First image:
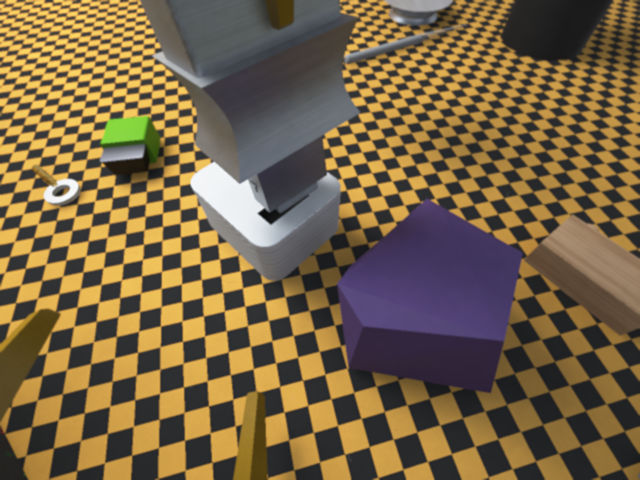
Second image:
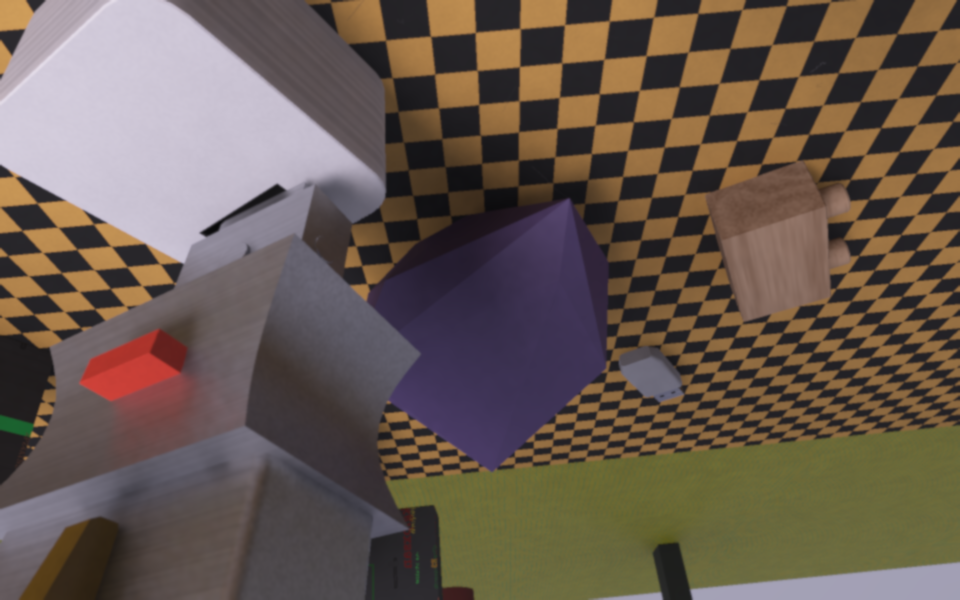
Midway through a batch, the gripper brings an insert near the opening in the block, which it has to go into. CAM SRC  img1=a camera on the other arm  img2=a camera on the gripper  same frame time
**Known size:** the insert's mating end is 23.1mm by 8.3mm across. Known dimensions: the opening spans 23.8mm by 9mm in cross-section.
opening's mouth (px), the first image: [283, 204]
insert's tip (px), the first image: [294, 196]
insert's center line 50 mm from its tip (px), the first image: [269, 94]
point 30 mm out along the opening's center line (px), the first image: [276, 155]
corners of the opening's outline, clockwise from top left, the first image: [258, 213], [295, 185], [308, 195], [270, 224]
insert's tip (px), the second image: [276, 214]
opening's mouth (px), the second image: [254, 220]
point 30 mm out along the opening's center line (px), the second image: [238, 338]
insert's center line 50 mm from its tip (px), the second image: [217, 416]
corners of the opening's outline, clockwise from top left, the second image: [201, 233], [277, 185], [309, 208], [234, 252]
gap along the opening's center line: 0.9 mm
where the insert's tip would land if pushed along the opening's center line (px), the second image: [277, 211]
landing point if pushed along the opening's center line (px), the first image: [294, 198]

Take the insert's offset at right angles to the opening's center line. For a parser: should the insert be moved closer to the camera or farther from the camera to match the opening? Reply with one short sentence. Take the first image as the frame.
It should be moved closer to the camera.

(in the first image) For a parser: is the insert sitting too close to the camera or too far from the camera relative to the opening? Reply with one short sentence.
It is too far from the camera.

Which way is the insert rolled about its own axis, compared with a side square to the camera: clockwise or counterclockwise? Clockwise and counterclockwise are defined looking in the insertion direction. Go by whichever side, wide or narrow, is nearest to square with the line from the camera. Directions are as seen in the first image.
counterclockwise

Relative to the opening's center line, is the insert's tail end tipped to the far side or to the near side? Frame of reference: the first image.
far side

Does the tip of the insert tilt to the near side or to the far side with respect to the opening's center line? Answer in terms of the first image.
near side

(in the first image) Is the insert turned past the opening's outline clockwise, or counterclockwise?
clockwise

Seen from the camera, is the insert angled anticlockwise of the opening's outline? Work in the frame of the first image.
No

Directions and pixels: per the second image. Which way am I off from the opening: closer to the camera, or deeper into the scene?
Closer to the camera.

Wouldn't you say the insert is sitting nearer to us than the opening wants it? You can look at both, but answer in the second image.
Yes
